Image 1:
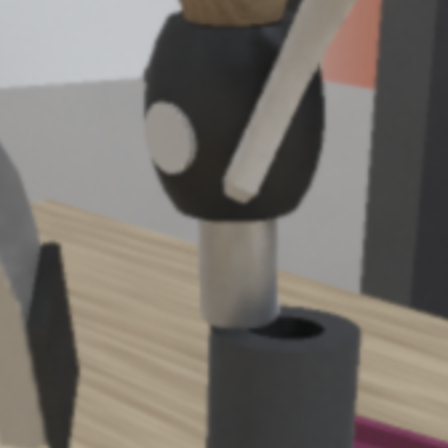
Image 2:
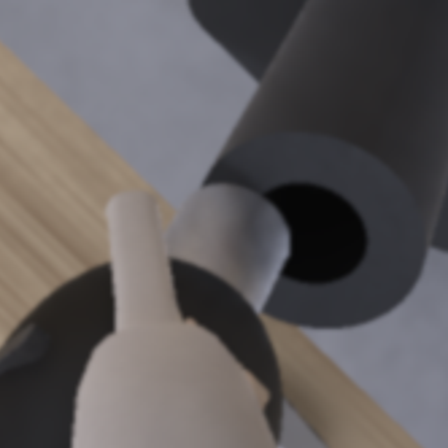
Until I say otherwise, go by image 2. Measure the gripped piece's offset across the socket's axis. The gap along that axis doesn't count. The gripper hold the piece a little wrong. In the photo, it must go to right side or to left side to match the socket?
Right side
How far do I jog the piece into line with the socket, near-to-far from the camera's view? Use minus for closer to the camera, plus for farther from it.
-2.4 mm
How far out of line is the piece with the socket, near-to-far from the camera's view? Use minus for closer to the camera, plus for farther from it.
+2.4 mm
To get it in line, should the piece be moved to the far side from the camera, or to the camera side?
To the camera side, 2.4 mm.
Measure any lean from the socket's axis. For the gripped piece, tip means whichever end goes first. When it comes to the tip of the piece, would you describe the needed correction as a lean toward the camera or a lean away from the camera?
Away
